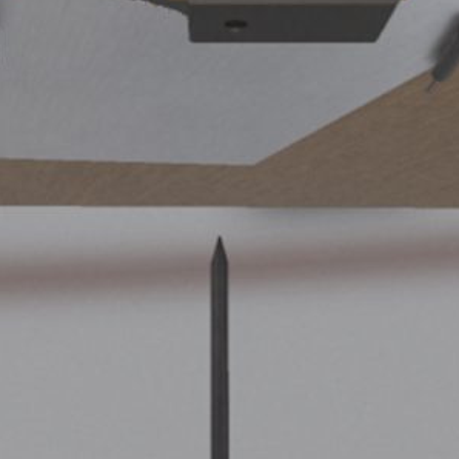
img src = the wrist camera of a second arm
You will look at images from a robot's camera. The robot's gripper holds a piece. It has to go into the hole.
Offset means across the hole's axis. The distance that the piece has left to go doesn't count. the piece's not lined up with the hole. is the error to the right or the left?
to the left

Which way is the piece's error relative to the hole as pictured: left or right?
Left

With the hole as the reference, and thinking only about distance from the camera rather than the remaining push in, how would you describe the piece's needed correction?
Closer to the camera
